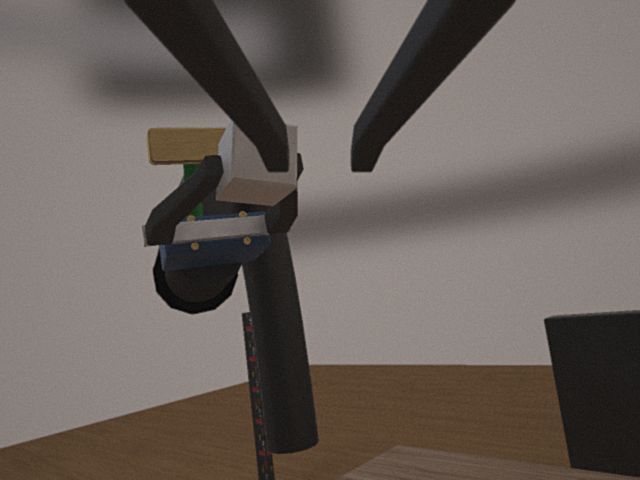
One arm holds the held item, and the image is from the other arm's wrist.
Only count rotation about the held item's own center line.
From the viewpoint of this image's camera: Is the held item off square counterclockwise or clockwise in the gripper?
Clockwise
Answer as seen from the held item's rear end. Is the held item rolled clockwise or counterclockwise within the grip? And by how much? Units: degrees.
Counterclockwise, 10°
